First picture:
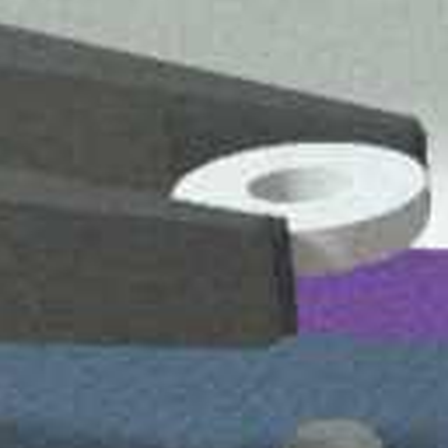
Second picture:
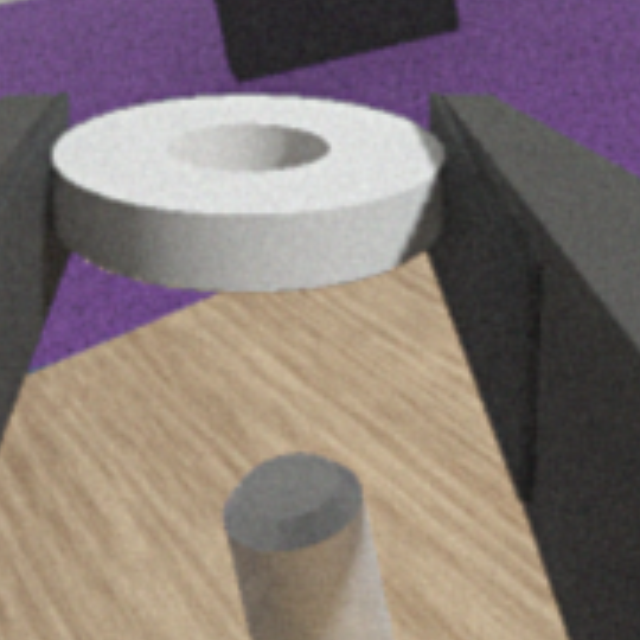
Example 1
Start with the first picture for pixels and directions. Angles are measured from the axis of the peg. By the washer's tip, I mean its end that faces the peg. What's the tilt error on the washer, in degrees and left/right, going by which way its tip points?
2.8° right
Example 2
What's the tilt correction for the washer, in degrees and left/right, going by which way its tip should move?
2.8° left
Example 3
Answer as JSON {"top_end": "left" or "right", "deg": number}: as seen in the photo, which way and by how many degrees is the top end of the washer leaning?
{"top_end": "left", "deg": 2.8}
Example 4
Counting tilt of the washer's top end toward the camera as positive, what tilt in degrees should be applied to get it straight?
-11.6°
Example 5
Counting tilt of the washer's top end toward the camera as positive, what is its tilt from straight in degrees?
11.6°
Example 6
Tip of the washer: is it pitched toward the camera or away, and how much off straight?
Away, 11.6°
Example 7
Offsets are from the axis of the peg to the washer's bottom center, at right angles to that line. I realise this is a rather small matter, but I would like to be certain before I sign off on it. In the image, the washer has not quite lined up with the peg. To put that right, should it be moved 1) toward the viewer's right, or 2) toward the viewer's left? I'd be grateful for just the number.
1
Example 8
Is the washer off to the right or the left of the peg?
It's off to the left.
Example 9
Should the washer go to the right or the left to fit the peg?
It should go to the right.
